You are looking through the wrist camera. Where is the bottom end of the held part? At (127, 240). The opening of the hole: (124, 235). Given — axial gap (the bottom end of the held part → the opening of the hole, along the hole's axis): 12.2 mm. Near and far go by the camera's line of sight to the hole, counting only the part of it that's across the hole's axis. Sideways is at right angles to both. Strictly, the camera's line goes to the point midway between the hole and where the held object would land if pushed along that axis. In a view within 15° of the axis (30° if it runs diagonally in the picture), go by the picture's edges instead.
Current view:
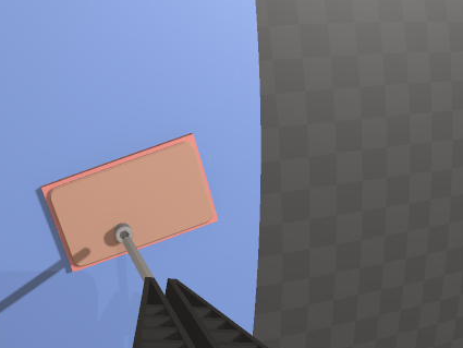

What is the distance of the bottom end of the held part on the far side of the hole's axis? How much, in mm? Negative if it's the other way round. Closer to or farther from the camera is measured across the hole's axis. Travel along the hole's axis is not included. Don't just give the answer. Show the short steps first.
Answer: Tip at (127, 240), hole at (124, 235)
Gap along the axis ≈ 12.2 mm
Pushed straight in, it lands at (122, 231)
Its miss has a component of 4.3 px closer to the camera
Scale that way ≈ 2.35 px/mm
Offset = 4.3 / 2.35 = 1.8 mm
=> -1.8
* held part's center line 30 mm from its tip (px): (142, 268)
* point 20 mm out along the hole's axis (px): (131, 251)
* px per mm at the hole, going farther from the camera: 2.3
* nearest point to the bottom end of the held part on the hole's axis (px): (128, 245)
